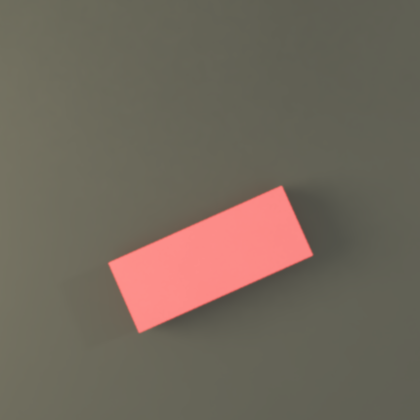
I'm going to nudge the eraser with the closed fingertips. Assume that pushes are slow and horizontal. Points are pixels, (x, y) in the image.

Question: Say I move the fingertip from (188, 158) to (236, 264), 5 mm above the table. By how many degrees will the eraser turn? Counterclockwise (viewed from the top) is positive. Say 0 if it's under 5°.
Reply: -34
